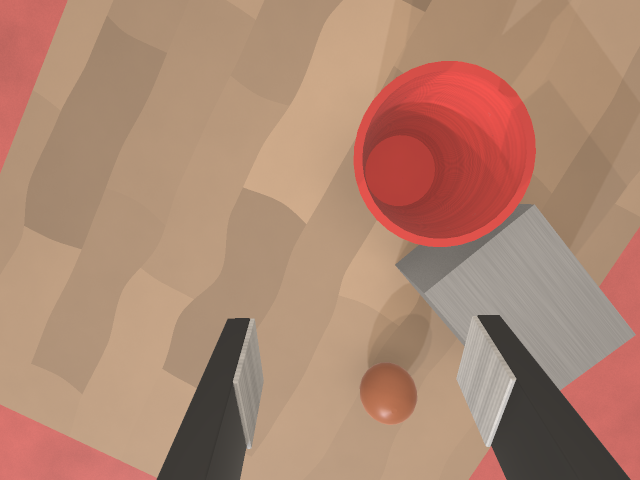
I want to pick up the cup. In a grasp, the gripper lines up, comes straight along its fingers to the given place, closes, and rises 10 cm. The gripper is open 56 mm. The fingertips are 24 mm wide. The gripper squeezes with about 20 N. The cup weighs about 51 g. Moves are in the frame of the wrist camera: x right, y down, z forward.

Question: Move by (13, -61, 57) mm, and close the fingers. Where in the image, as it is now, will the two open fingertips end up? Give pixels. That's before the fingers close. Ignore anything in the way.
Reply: (311, 171) and (436, 169)

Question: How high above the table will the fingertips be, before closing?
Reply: 60 mm

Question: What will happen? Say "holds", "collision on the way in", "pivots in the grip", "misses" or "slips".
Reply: holds
